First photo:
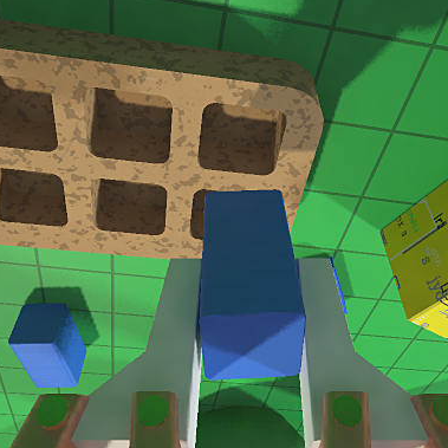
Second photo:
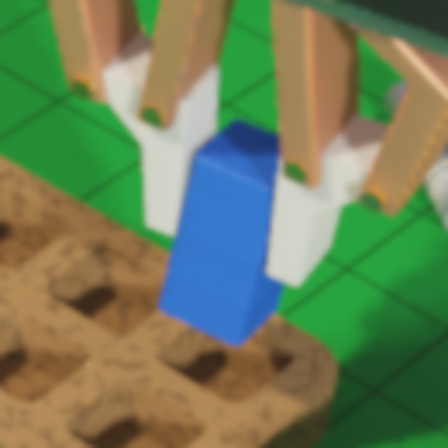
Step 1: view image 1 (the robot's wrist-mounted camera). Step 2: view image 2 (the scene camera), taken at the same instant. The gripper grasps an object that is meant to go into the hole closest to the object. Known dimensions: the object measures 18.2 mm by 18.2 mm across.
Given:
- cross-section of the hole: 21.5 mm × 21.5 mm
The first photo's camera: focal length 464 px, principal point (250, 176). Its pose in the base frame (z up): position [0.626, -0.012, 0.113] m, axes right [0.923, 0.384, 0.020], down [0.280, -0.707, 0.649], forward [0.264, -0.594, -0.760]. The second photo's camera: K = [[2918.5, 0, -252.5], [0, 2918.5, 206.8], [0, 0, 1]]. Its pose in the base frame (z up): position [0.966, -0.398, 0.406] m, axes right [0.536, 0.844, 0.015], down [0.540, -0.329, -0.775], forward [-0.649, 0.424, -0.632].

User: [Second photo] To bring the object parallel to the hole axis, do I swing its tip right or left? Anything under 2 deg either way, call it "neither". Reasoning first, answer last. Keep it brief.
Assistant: Tip at (217, 308)
30 mm back along its center line: (250, 181)
If it were straight, that would be at (236, 187)
The difference has a component of 12.5 px right
At about 5.39 px/mm, that's 12.5 / 5.39 = 2.3 mm
Its back end leans asin(2.3 / 30) = 4° that way, so its tip points left
=> right
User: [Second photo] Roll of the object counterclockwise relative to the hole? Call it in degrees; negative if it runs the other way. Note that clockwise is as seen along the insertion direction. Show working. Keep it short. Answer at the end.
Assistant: Across its tip, its midline runs from (176, 288) to (259, 327)
Matched to the hole, that would run from (180, 285) to (255, 330)
So it's rolled about 9° counterclockwise
=> 9
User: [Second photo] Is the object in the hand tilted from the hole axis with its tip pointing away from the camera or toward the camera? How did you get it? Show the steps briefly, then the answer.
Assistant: If it were straight, the object would be seen about 50° from end-on
It's seen about 55° from end-on
Its back end leans 55 - 50 = 5° away from the camera, so its tip points toward the camera
=> toward
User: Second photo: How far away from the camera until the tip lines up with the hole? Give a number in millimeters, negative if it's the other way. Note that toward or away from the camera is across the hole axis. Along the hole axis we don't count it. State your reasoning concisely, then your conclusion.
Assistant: The second photo: tip at (217, 308), hole at (225, 356)
The first photo: tip at (244, 220), hole at (240, 141)
Let g be the gap along the axis, d the offset away from the second photo's camera, and s the offset to the right in the second photo
s ≈ -2.9 mm
In the second photo it looks 9.0 mm out along the axis: 0.75 g + 0.66 d = 9.0
In the first photo it looks 19.1 mm out along the axis: 0.59 g - 0.75 d - 0.31 s = 19.1
Solving: g = 19.7 mm, d = -8.8 mm
=> 8.8
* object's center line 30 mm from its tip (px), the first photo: (251, 320)
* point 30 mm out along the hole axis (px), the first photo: (241, 224)
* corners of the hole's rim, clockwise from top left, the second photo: (150, 356), (214, 306), (300, 356), (236, 408)
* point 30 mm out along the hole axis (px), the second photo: (243, 241)
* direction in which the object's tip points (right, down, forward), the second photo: [-0.11, 0.82, 0.57]
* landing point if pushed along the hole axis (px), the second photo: (206, 383)
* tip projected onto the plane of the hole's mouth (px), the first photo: (243, 168)
